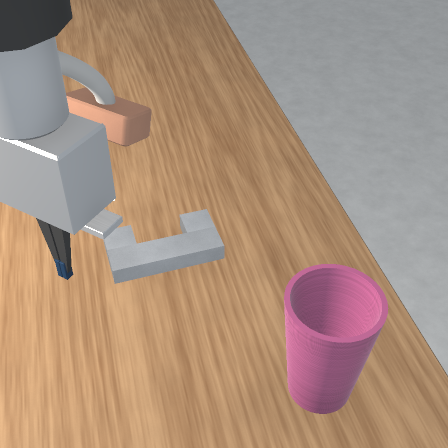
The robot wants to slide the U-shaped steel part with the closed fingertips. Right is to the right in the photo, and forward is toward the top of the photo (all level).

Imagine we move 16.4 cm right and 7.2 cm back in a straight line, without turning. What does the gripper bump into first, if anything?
The cup
